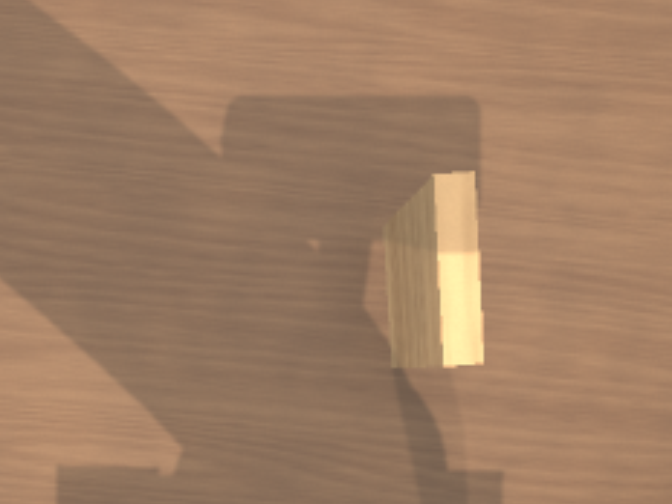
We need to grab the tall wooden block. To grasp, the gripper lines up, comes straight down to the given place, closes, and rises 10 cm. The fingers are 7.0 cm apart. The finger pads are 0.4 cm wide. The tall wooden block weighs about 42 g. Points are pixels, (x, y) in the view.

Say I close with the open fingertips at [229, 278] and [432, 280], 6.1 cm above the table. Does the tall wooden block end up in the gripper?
No
